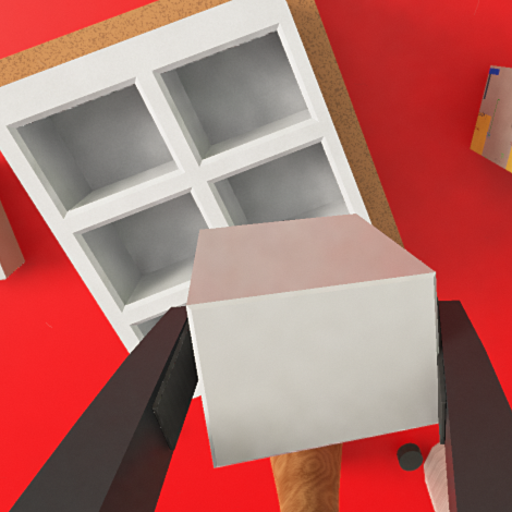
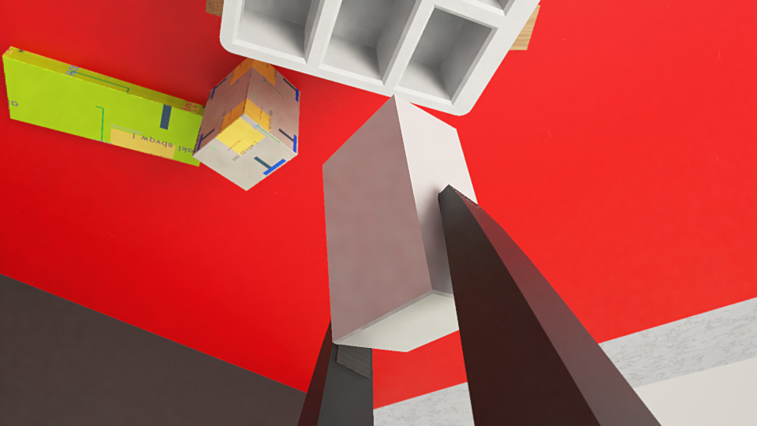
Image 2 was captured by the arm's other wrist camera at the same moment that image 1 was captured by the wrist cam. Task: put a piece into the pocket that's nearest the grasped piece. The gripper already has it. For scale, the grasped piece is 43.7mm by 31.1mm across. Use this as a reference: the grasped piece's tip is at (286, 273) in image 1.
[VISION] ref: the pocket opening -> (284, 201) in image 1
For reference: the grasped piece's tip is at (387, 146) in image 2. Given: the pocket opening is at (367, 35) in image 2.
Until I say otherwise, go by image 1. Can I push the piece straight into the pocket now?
No. Tilt the piece's rear end 5° left and 6° down in the image, pivoting on its tip. Turn it 17° counterclockwise, as seen from its rear end. Then slide it straight in.
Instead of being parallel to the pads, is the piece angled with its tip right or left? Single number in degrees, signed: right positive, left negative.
-16
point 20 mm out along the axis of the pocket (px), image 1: (285, 214)
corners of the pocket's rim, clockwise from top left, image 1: (213, 184), (321, 142), (351, 218), (249, 258)
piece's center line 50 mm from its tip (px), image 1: (309, 330)
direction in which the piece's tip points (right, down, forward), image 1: [-0.28, -0.27, 0.92]
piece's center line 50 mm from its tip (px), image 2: (406, 262)
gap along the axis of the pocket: 87.6 mm
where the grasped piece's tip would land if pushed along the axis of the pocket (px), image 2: (368, 35)
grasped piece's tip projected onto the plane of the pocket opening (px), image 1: (283, 200)
